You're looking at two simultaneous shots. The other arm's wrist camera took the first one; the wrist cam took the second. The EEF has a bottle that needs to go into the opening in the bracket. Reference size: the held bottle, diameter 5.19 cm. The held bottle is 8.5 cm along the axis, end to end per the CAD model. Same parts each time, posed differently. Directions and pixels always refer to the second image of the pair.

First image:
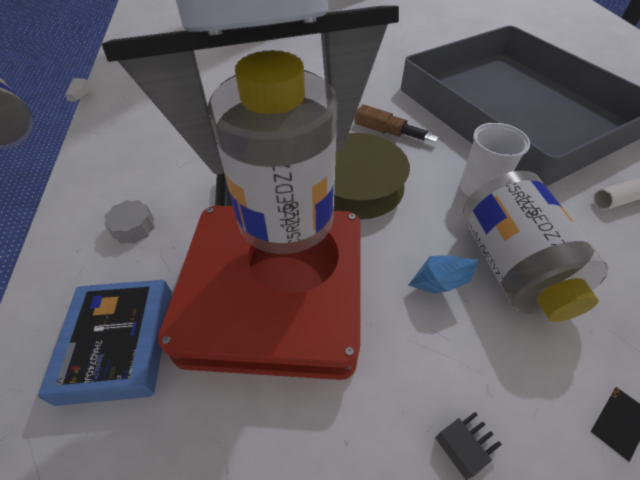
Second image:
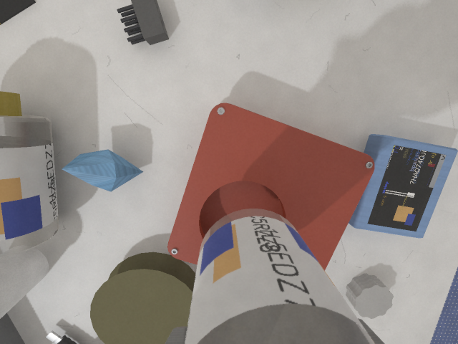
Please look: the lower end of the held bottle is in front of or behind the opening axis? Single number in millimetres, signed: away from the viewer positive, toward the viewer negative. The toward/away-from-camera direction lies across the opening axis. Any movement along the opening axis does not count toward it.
5
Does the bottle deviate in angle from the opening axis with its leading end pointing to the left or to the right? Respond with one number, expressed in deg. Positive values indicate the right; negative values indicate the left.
0
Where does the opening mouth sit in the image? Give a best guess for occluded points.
(242, 222)

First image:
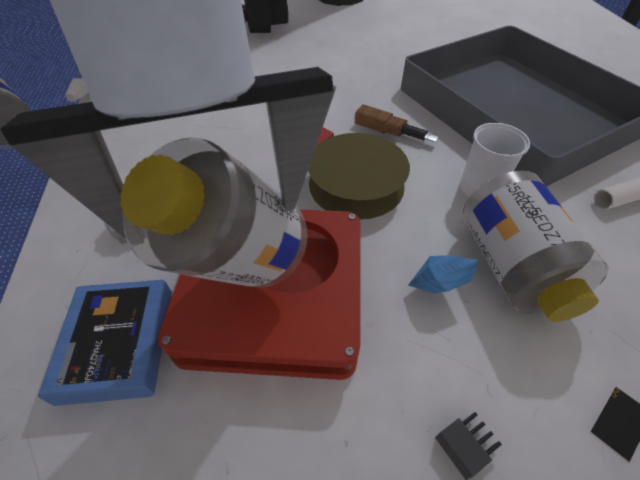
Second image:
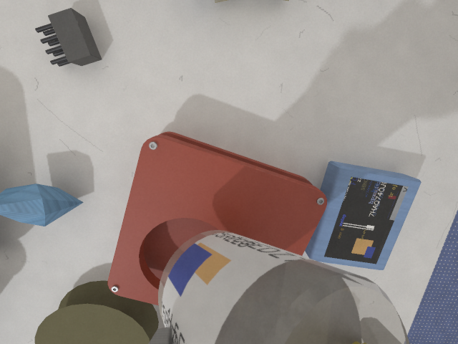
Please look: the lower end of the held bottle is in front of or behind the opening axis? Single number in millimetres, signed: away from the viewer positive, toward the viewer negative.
-5
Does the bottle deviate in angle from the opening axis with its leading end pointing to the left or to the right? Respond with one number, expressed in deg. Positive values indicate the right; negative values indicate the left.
-21
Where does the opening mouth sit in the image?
(186, 260)

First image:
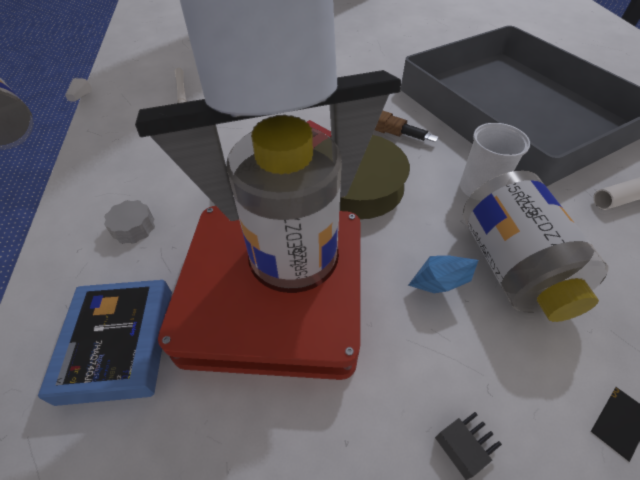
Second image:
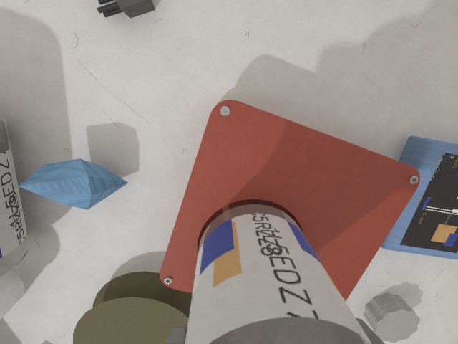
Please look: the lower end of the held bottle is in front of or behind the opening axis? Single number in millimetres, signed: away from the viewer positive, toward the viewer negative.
0
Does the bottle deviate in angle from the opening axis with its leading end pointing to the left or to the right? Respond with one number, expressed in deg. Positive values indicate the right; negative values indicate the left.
0
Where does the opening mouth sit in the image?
(251, 248)
